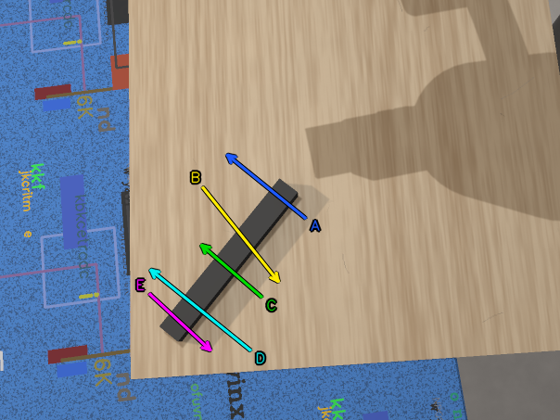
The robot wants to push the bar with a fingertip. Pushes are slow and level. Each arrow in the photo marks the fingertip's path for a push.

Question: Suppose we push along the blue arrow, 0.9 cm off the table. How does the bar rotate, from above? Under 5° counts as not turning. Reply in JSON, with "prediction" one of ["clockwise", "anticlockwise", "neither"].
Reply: {"prediction": "anticlockwise"}
